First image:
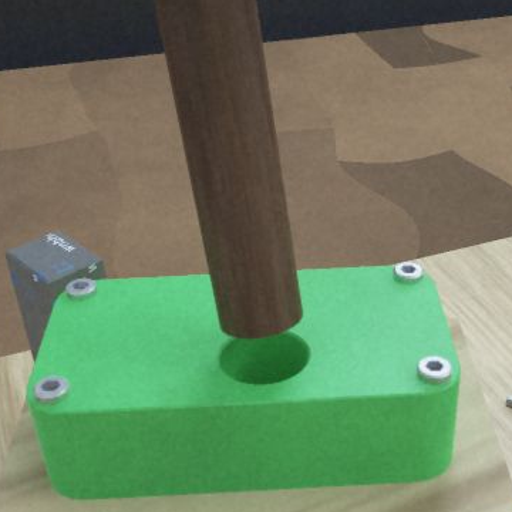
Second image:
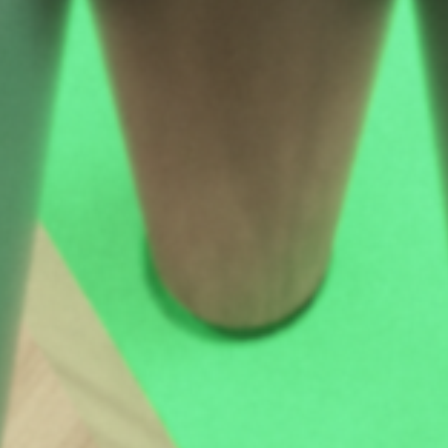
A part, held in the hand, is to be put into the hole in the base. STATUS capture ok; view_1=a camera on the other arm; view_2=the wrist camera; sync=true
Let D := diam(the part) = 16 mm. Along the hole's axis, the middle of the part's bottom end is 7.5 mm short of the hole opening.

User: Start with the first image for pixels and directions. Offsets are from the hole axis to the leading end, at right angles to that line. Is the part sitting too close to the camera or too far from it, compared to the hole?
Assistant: Too far
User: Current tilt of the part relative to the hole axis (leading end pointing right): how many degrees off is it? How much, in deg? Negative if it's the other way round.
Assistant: 5
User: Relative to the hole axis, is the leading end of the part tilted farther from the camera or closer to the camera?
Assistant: Closer
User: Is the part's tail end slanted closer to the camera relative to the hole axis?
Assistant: No
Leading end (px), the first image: (261,319)
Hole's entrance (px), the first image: (263,355)
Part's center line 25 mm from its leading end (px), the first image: (239,192)
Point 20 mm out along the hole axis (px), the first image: (257,266)
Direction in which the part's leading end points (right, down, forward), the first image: [0.13, 0.88, 0.47]
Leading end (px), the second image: (241,234)
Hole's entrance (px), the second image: (235,246)
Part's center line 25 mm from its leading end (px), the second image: (241,157)
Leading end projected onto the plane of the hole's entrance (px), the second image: (247,239)
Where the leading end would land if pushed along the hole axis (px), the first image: (263,351)
